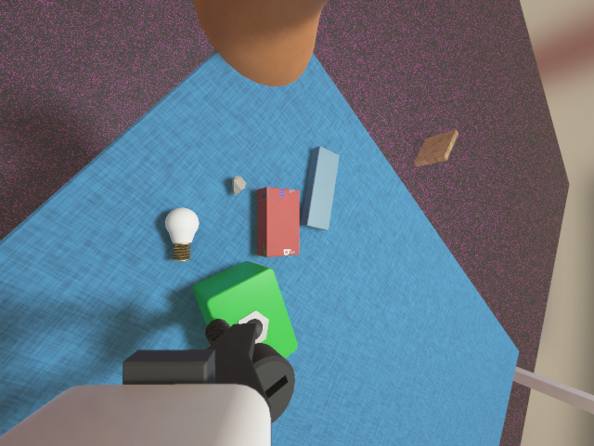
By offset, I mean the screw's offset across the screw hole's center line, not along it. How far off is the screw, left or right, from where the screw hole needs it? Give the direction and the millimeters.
28.6 mm left
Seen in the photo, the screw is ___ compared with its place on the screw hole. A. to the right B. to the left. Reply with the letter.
B
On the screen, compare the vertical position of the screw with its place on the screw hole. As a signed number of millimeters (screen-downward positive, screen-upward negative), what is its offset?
-8.1 mm
